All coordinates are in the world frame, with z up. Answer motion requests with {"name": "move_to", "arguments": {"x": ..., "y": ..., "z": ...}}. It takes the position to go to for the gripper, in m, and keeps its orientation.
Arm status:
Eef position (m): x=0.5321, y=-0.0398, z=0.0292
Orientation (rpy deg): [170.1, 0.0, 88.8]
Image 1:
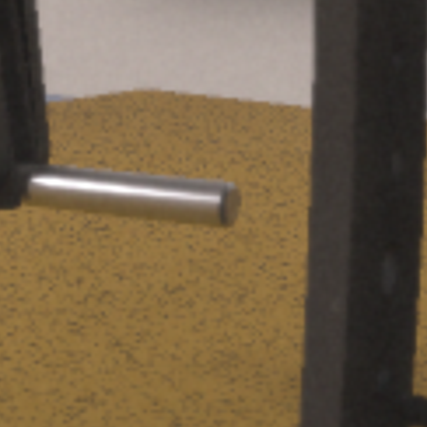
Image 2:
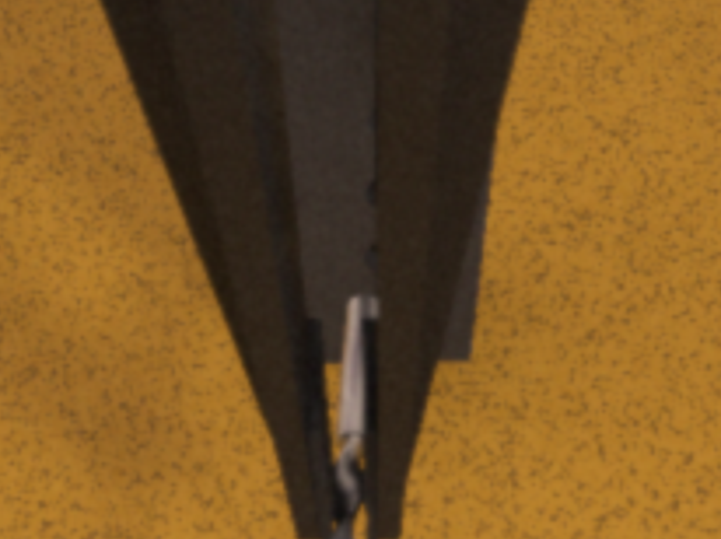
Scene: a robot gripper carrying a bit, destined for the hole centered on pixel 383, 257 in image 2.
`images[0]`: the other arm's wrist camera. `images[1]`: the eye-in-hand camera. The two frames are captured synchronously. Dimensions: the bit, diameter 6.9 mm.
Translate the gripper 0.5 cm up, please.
{"name": "move_to", "arguments": {"x": 0.5321, "y": -0.0398, "z": 0.0342}}
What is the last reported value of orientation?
[170.1, 0.0, 88.8]
